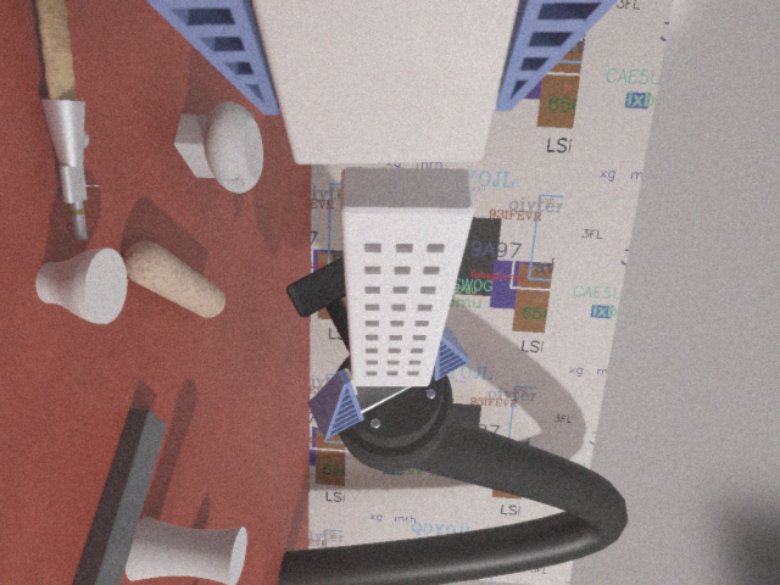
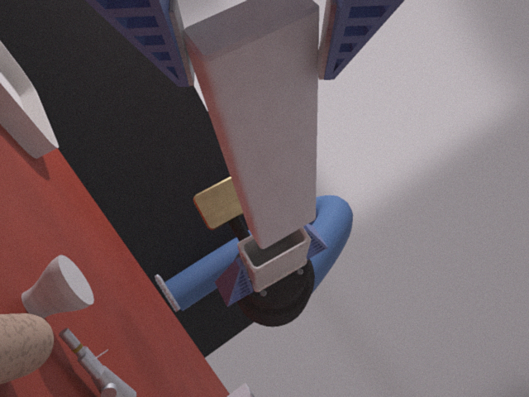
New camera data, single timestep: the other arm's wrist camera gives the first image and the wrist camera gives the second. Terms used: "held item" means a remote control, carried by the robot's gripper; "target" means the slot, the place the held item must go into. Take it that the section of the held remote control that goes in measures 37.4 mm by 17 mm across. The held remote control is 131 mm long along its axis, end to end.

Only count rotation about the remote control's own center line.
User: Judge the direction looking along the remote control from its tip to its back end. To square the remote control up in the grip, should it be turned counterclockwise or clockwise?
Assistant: counterclockwise
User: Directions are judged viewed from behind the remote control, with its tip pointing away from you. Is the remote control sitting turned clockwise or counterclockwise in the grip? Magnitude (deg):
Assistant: counterclockwise, 27°
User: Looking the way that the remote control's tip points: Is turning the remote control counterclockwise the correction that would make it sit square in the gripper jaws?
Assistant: no
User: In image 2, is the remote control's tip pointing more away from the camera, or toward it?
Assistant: away
